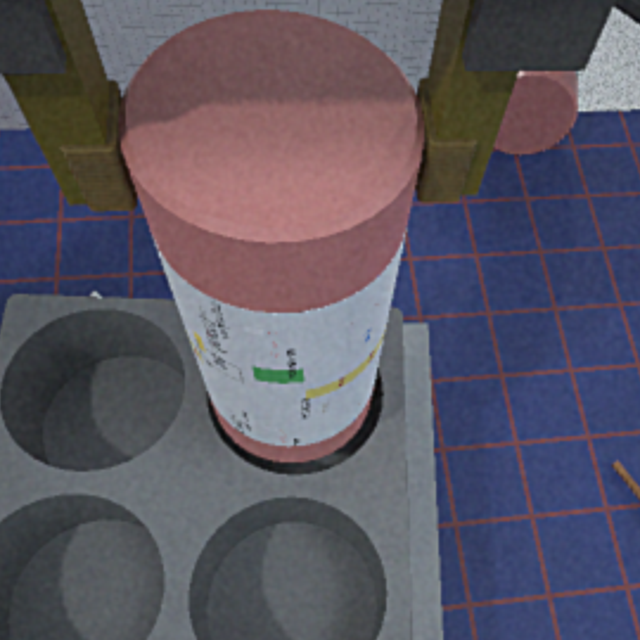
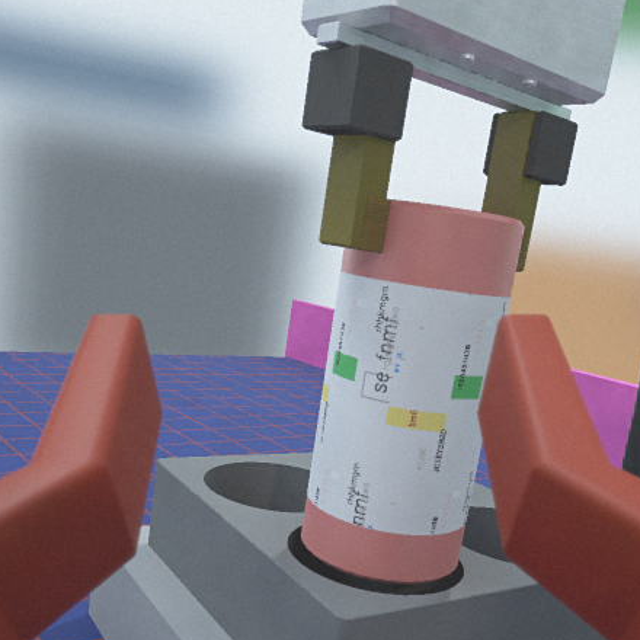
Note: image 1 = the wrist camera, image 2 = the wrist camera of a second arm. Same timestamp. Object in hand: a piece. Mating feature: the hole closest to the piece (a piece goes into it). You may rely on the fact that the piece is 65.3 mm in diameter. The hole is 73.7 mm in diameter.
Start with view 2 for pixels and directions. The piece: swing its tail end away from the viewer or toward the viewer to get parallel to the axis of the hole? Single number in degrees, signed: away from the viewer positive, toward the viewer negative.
0

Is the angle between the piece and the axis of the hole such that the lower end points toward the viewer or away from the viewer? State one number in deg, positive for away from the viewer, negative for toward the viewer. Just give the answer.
0
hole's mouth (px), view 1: x=296, y=391
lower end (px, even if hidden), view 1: x=292, y=390
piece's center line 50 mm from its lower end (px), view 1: x=288, y=327
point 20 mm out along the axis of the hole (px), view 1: x=294, y=369
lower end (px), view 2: x=378, y=549
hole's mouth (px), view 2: x=375, y=553
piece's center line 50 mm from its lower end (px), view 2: x=398, y=434
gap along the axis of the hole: 1 mm
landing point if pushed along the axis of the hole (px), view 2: x=377, y=552
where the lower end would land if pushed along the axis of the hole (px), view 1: x=292, y=391
